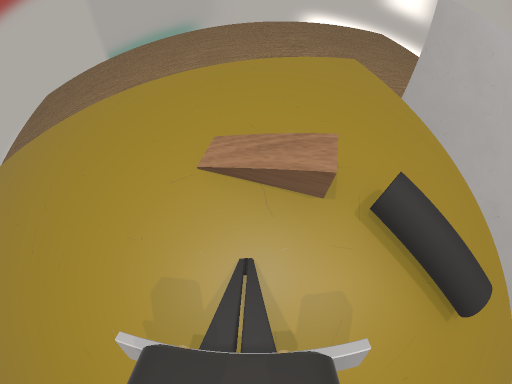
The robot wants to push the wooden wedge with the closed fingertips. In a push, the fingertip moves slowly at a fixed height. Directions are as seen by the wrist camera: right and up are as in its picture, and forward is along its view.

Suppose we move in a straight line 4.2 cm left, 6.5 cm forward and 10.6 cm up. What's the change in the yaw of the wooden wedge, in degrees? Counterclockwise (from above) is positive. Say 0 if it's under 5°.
-24
